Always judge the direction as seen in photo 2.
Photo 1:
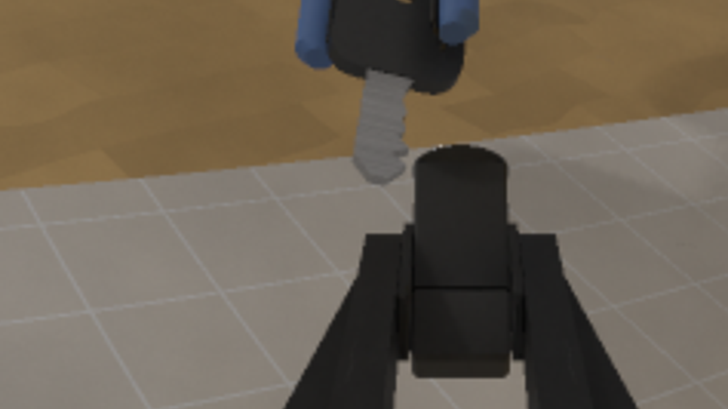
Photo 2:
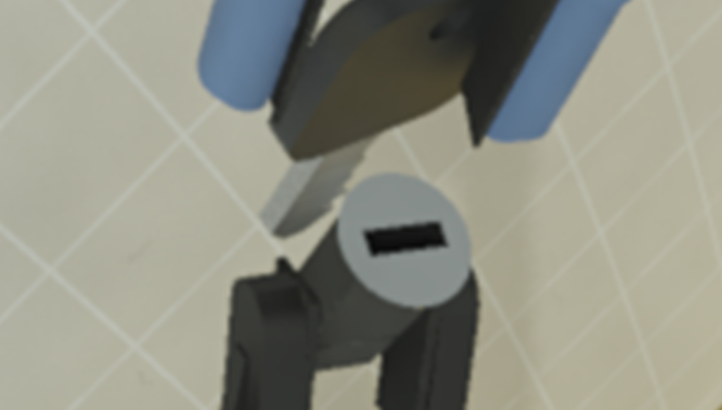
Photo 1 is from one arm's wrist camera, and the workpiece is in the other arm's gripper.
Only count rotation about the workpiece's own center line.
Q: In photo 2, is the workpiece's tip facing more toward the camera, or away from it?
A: away
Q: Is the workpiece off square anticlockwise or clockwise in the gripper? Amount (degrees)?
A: 30° anticlockwise
